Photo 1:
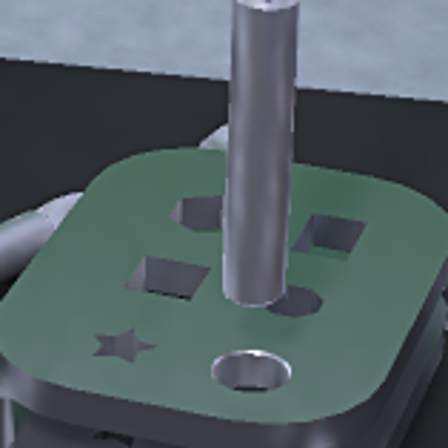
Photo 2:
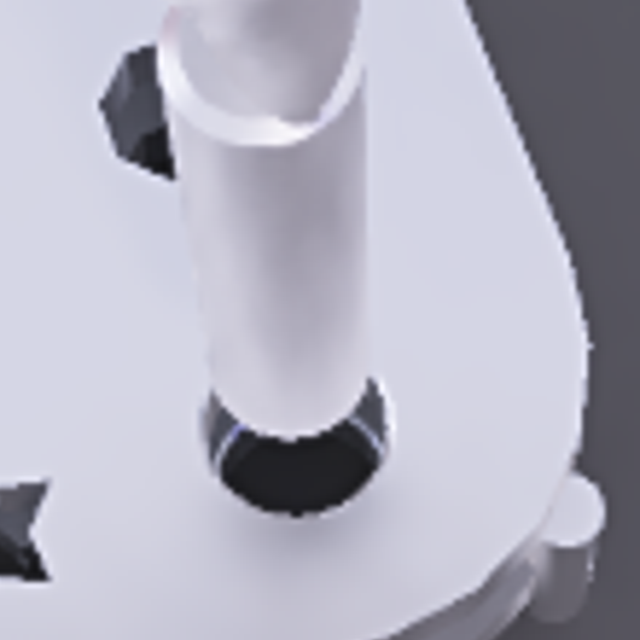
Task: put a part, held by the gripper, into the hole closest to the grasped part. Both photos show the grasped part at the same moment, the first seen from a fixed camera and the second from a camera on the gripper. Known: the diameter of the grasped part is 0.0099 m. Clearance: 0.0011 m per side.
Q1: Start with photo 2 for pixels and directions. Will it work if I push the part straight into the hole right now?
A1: Yes. It's lined up and straight, so push it straight in.
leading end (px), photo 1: (253, 294)
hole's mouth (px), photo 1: (251, 371)
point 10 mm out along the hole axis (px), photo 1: (253, 316)
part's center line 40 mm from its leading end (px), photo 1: (263, 59)
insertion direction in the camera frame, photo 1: [-0.08, 0.82, 0.57]
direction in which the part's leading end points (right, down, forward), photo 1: [-0.08, 0.82, 0.57]
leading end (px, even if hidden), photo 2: (289, 365)
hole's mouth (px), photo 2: (295, 424)
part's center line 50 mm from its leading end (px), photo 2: (260, 52)
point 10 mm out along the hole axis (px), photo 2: (291, 379)
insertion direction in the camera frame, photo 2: [0.08, 0.38, 0.92]
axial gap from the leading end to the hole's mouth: 14.3 mm
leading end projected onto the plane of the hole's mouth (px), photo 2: (296, 430)
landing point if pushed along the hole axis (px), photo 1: (249, 372)
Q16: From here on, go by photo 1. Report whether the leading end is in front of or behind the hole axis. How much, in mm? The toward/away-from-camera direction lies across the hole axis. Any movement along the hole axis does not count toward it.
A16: in front, 0.3 mm
